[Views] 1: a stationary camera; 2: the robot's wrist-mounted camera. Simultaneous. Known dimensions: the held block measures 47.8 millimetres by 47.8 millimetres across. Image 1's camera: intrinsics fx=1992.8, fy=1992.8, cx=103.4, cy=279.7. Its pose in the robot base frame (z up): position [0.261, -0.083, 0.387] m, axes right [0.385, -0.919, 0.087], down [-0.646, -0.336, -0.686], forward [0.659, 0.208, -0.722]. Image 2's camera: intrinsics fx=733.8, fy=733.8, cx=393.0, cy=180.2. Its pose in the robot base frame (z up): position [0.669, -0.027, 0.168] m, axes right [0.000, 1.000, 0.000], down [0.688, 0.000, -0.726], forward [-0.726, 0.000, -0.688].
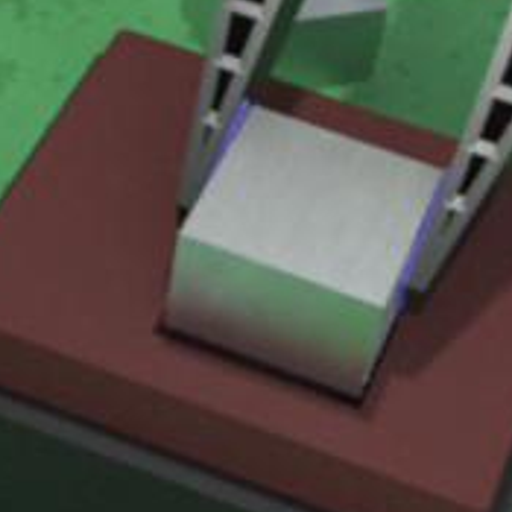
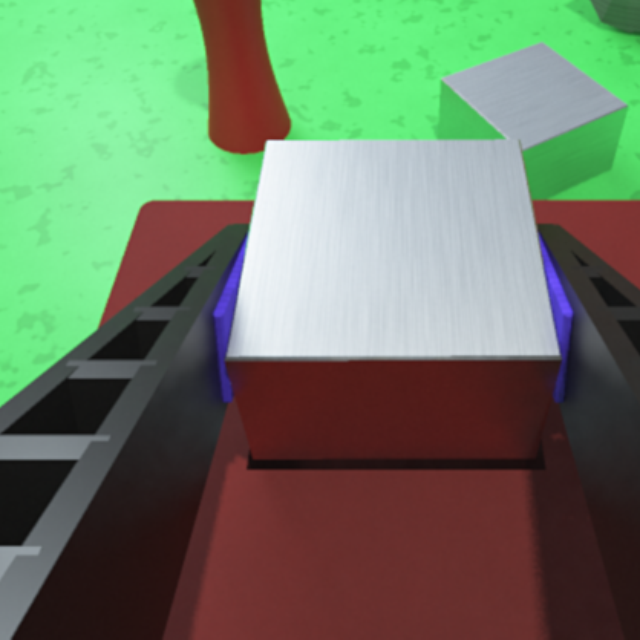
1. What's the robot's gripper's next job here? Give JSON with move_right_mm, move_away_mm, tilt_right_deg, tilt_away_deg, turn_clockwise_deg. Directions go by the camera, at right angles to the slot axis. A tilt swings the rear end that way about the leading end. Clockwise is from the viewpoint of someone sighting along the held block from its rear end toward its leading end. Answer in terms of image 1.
{"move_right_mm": -0.4, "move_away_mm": -0.5, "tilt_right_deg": 0, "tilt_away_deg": 0, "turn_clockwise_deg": 0}
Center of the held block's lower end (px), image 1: (293, 293)
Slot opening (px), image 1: (290, 298)
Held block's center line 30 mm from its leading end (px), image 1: (315, 202)
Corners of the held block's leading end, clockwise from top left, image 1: (234, 197), (418, 262), (358, 397), (163, 325)
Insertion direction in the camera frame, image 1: [-0.09, 0.69, 0.72]
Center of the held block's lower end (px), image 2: (394, 340)
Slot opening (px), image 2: (395, 342)
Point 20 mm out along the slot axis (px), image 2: (396, 277)
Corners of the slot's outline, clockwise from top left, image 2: (279, 244), (511, 244), (546, 469), (246, 469)
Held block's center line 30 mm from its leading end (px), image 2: (393, 236)
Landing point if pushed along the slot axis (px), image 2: (394, 345)
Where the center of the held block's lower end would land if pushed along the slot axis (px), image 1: (292, 297)
